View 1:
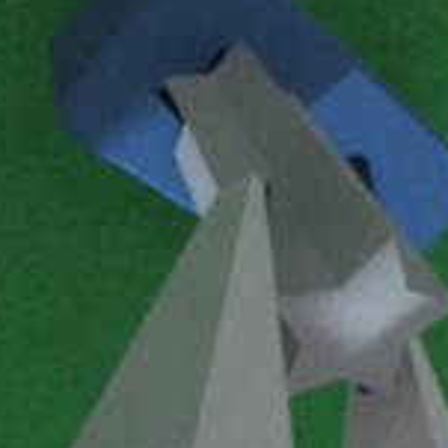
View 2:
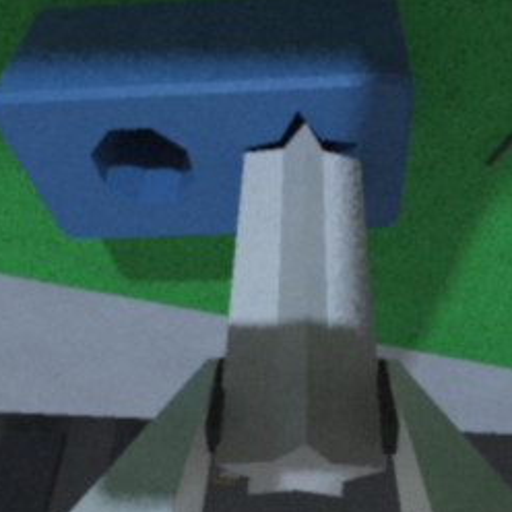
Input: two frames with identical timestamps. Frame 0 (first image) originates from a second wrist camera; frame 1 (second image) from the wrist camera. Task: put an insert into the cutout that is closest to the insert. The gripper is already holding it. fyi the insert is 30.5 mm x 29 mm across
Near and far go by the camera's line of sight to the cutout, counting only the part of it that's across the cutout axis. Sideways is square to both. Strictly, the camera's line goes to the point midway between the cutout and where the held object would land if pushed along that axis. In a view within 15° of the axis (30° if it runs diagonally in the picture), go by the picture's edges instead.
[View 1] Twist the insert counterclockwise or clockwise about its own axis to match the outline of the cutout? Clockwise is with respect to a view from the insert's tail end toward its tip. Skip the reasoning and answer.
counterclockwise
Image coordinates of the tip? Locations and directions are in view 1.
(226, 106)
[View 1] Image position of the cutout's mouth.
(217, 111)
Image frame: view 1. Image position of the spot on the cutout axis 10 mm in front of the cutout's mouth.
(228, 129)
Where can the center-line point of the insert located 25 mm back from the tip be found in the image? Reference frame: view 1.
(255, 155)
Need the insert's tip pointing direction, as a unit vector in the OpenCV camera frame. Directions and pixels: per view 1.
[-0.33, -0.49, 0.81]
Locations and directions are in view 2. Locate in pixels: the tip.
(301, 170)
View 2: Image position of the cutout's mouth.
(301, 161)
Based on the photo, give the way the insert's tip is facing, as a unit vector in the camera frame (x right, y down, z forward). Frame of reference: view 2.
[0.01, -0.80, 0.60]
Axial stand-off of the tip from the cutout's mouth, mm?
1.4 mm
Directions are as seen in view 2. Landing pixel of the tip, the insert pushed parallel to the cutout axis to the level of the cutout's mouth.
(301, 167)
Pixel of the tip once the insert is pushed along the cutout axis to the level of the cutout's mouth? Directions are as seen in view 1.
(224, 104)
